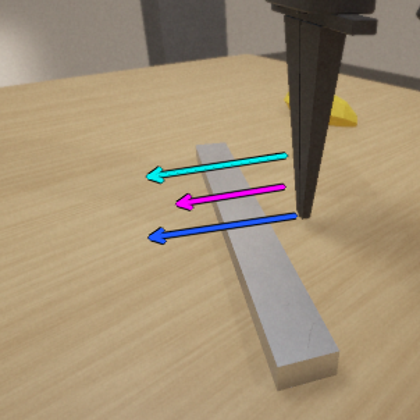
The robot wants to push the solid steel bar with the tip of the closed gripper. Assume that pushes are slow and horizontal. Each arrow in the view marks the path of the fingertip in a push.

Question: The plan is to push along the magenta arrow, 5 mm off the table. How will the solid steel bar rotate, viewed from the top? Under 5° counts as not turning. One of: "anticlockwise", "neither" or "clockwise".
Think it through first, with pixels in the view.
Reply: The push goes from (283, 186) to (178, 203).
In the view, it goes mostly left.
The center of mass is at (241, 220).
The push's line passes above the center of mass.
Pushing left, above the center of mass, turns it counterclockwise.
Answer: anticlockwise
